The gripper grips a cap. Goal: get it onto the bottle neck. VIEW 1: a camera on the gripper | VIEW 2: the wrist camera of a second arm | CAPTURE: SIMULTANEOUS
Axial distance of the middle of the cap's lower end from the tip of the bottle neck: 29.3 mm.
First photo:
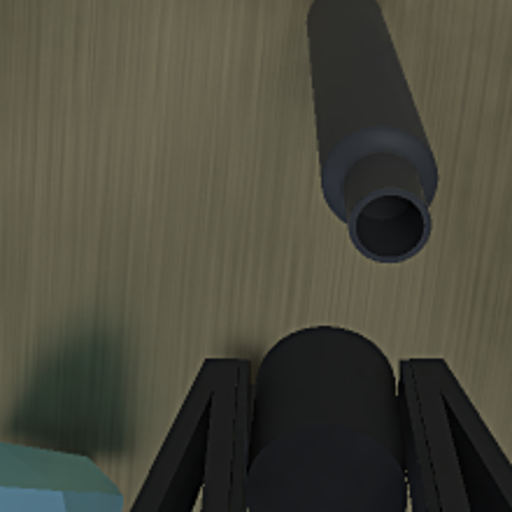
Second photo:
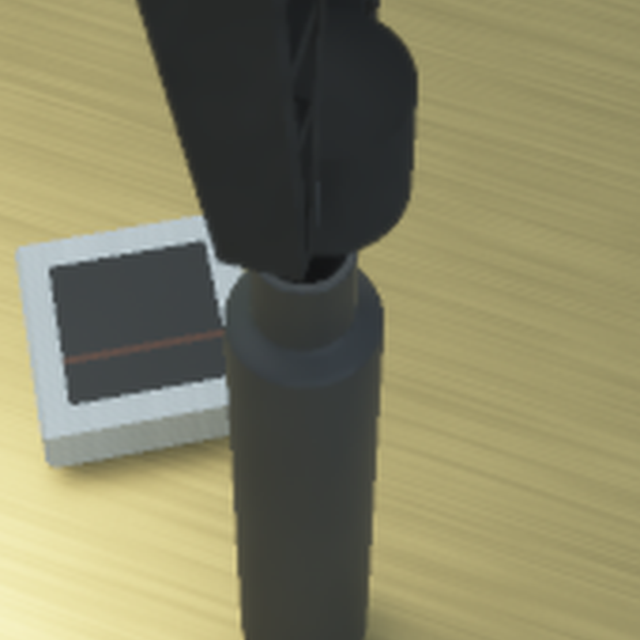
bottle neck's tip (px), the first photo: (390, 226)
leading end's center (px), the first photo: (325, 386)
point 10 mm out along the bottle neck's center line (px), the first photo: (398, 262)
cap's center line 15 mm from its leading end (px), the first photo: (326, 480)
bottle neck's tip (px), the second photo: (303, 246)
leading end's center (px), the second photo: (326, 182)
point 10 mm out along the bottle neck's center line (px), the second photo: (303, 195)
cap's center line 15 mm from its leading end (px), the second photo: (325, 94)
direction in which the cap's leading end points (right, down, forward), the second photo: [0.00, 0.58, 0.81]
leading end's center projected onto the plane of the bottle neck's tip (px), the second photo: (324, 337)
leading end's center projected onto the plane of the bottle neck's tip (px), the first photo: (316, 258)

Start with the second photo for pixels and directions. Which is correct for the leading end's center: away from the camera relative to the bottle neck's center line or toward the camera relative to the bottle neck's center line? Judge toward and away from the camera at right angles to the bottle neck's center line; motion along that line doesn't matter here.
toward

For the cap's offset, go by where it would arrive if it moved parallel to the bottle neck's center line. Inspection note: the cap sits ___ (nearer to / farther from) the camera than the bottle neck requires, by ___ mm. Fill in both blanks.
Nearer to, 12 mm

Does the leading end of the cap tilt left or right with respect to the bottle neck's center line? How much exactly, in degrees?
right, 1°

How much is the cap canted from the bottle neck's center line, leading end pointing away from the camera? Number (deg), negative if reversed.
3

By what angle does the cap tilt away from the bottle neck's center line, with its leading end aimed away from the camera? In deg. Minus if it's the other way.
3

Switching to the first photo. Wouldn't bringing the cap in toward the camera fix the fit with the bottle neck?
Yes

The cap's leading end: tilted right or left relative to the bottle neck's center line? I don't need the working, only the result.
right

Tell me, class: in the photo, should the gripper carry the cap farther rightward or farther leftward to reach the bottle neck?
It should carry it farther rightward.
